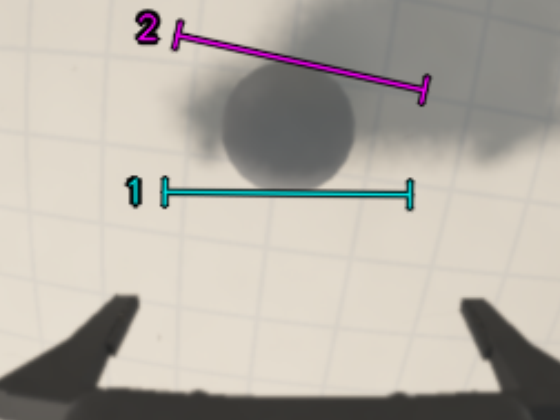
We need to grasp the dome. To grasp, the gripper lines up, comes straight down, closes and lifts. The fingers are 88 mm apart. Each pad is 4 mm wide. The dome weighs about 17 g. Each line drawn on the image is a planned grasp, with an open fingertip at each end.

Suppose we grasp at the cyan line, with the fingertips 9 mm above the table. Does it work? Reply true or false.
false
